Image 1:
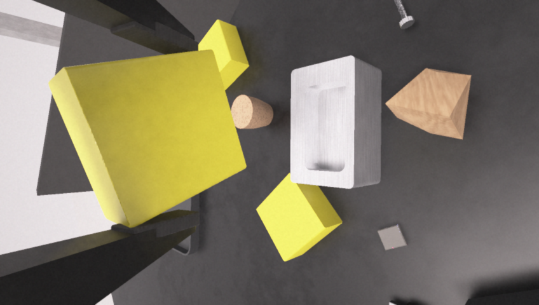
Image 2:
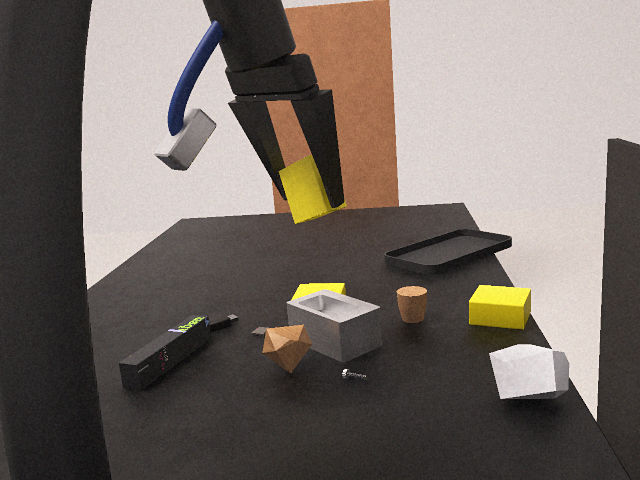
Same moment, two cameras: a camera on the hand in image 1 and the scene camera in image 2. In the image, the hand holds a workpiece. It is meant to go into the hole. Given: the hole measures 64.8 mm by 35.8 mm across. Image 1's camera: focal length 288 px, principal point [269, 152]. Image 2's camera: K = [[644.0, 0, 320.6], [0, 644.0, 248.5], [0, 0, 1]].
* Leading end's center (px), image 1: [213, 114]
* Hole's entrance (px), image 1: [323, 127]
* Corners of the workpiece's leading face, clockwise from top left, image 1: [180, 62], [213, 47], [247, 168], [213, 167]
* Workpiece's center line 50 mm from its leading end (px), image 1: [110, 147]
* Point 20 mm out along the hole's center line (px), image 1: [307, 125]
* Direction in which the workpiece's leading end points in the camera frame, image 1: [0.65, -0.34, 0.68]
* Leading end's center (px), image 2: [320, 215]
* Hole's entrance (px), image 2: [327, 305]
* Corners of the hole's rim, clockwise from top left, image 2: [296, 303], [321, 294], [360, 307], [334, 317]
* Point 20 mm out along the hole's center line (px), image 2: [326, 287]
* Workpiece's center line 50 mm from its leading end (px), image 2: [305, 168]
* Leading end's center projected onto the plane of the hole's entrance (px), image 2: [327, 305]
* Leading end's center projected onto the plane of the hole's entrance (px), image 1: [324, 127]
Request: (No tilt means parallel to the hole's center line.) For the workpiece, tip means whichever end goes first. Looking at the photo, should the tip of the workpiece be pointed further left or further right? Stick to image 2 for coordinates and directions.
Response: It should be pointed further left.
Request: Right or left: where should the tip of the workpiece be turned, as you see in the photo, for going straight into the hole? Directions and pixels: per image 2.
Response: left
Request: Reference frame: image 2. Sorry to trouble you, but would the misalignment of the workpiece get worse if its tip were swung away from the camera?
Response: No
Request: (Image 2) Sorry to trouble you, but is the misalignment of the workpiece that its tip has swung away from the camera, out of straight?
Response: No
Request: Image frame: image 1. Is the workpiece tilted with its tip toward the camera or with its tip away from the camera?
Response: It's tilted 3.8° with its tip away from the camera.
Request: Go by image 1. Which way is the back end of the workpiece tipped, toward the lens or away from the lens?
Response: Toward the lens
